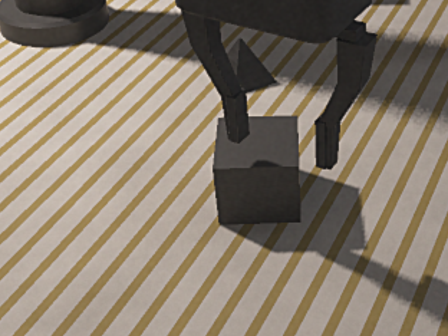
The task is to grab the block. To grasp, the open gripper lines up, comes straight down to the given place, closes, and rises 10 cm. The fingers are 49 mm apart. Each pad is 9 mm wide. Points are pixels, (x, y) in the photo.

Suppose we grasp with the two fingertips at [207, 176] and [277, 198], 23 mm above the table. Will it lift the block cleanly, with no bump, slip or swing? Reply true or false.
false
